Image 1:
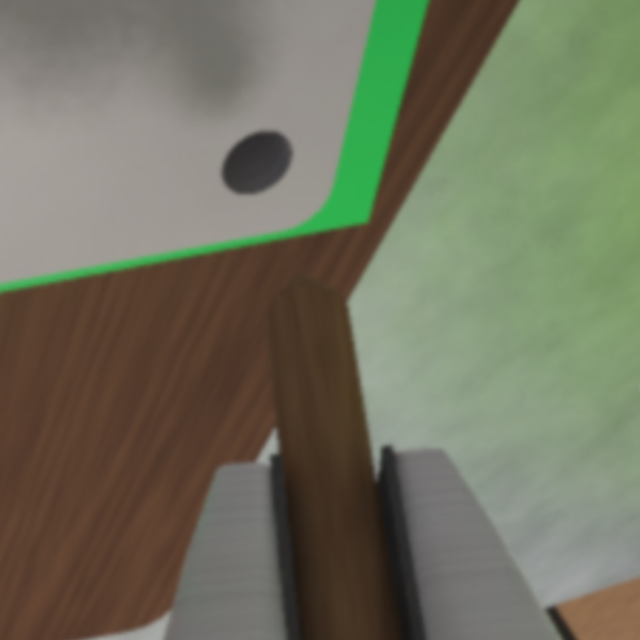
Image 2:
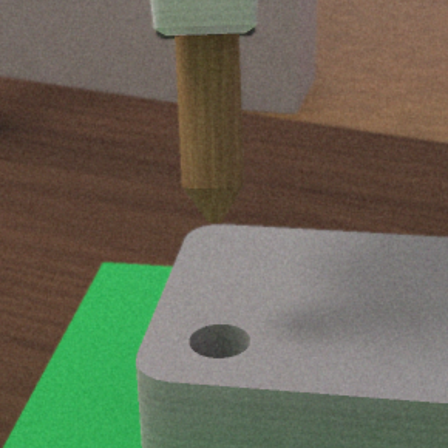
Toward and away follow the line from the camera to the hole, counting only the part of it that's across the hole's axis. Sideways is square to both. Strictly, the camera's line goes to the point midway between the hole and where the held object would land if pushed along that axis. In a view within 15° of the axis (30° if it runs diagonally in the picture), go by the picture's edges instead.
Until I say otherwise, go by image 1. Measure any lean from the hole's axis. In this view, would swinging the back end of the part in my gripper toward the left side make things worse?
Yes

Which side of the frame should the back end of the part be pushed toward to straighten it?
Right

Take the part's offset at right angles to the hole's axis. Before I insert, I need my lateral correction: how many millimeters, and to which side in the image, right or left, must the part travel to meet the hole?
3.4 mm, right

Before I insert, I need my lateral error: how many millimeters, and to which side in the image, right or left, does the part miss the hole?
3.4 mm, left

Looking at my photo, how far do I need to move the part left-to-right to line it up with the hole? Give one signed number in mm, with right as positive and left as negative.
+3.4 mm
